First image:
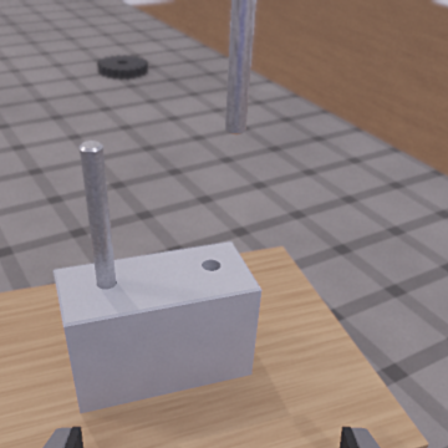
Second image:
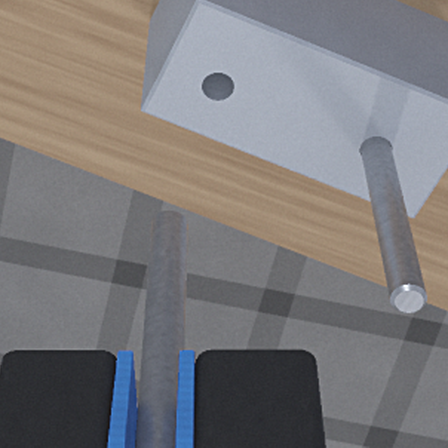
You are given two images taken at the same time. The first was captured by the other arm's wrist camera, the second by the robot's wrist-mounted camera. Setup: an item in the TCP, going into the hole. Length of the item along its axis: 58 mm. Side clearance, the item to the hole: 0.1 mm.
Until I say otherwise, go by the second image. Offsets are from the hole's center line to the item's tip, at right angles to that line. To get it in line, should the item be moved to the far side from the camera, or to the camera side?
To the camera side, 1 mm.

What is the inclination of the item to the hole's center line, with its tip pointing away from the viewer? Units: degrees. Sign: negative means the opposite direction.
0

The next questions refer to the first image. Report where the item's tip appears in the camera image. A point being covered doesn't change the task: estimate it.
(235, 131)

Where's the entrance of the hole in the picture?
(211, 265)

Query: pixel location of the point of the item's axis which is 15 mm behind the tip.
(239, 61)

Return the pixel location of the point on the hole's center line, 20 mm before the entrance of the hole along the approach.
(214, 196)

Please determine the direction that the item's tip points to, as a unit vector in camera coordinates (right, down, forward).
[-0.03, 0.77, 0.64]

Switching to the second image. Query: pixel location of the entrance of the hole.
(218, 86)

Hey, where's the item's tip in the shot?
(169, 222)

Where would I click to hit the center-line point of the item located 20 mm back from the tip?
(164, 328)

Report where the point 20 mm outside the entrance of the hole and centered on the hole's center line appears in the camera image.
(218, 159)

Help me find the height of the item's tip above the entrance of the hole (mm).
34

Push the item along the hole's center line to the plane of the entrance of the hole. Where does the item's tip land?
(176, 90)

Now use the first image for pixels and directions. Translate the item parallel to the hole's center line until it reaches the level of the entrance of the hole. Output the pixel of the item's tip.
(227, 254)

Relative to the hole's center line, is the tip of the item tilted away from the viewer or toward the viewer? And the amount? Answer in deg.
0°
